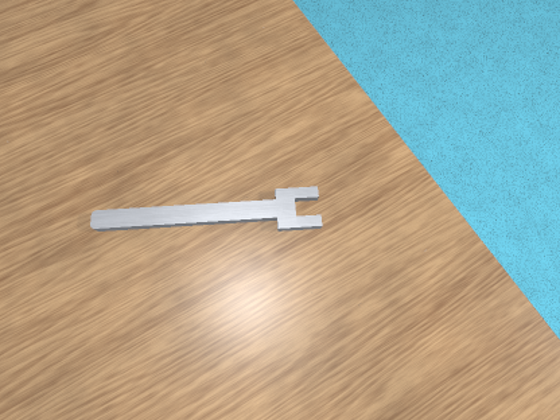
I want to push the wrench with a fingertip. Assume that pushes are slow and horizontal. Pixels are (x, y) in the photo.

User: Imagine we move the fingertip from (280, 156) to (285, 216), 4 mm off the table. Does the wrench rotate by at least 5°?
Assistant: Yes
